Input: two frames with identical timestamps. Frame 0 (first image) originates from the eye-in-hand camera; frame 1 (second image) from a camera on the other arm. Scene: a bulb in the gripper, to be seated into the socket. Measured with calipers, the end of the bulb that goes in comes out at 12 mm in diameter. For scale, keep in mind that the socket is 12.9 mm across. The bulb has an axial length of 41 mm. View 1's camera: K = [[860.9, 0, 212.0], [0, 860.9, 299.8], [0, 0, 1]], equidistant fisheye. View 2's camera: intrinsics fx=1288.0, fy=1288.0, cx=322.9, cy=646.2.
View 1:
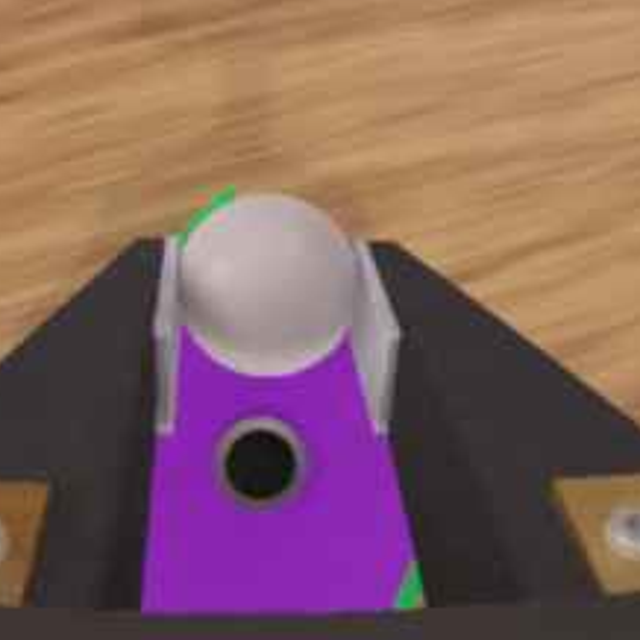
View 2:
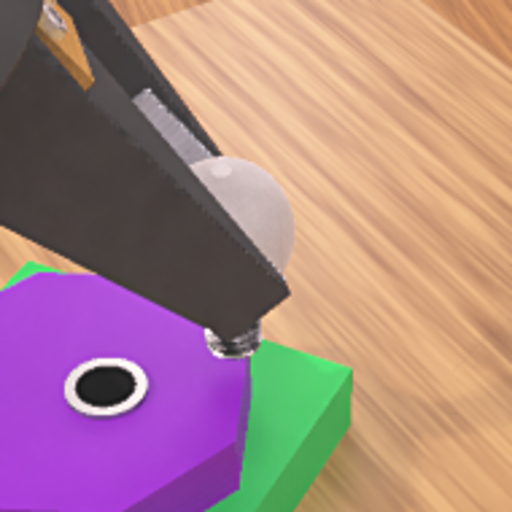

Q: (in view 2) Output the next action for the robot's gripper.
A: Move the bulb 27.6 mm left and 4.7 mm towards the camera. Then guide it straight in.
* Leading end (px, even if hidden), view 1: (258, 308)
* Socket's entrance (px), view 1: (260, 464)
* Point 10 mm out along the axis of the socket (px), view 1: (263, 467)
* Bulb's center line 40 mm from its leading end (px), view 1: (273, 271)
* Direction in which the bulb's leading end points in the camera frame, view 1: [0.00, 0.13, 0.99]
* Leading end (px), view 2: (234, 342)
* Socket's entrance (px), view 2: (105, 385)
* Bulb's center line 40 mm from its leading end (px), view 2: (221, 174)
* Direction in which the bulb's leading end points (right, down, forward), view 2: [0.00, 0.58, 0.82]
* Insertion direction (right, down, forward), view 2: [0.00, 0.58, 0.82]
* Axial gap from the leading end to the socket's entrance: 3.9 mm
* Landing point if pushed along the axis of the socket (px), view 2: (235, 356)
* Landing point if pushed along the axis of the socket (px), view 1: (257, 310)
